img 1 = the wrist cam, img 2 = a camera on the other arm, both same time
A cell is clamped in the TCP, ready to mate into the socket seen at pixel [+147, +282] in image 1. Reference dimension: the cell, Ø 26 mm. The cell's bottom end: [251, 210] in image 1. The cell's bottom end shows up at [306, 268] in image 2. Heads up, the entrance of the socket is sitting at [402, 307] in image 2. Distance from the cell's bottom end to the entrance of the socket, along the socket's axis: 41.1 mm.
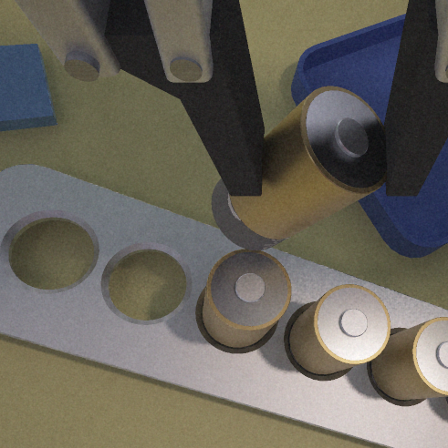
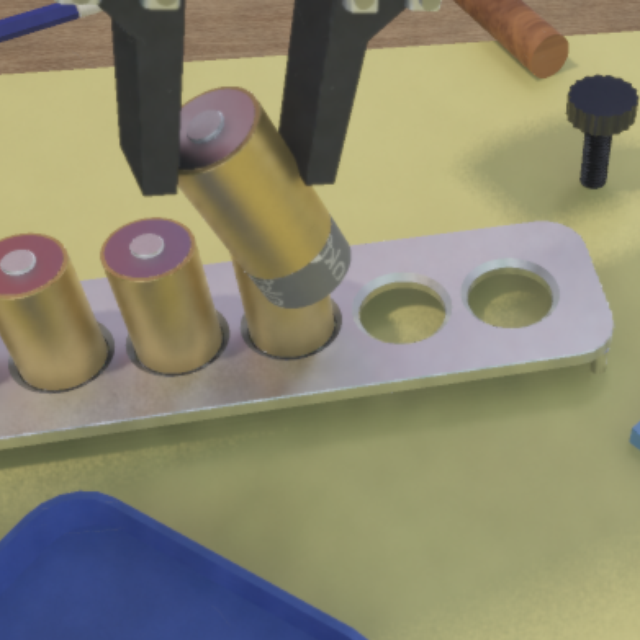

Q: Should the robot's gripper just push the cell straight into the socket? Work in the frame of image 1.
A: No. Tilt the cell's tail end 19° to the left, pivoting on its bottom. Shift the cell 32.0 mm to the left and 13.5 mm nearer to the camera. Then slide it straight in.
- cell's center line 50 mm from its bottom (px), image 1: [349, 138]
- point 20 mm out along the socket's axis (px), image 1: [143, 266]
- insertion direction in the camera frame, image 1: [-0.27, 0.28, 0.92]
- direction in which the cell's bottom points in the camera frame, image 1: [-0.57, 0.22, 0.79]
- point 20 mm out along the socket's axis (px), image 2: [398, 258]
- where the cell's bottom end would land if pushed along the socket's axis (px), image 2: [324, 372]
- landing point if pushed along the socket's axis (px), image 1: [237, 252]
